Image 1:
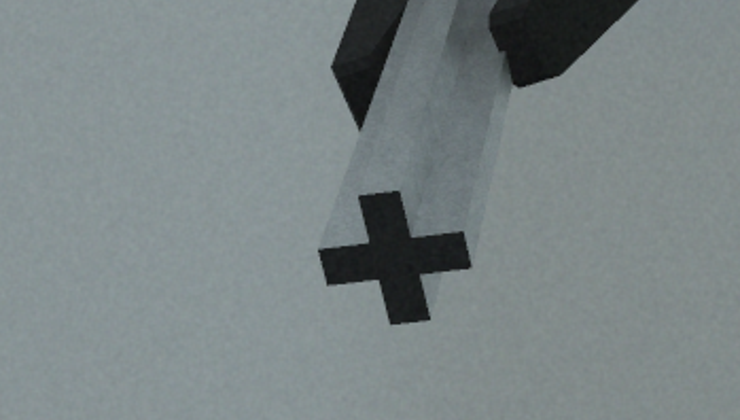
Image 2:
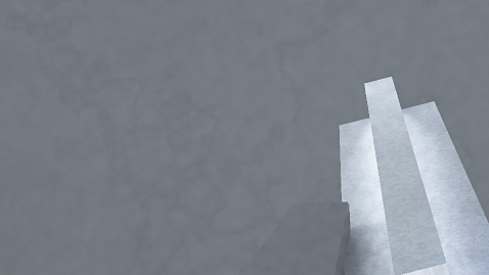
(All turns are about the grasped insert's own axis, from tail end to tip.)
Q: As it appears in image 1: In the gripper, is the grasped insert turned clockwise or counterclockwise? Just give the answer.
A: Clockwise

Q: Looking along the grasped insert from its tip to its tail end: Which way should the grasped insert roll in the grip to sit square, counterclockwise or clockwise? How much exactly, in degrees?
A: 12.8 deg counterclockwise

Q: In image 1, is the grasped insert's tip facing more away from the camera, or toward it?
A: Toward
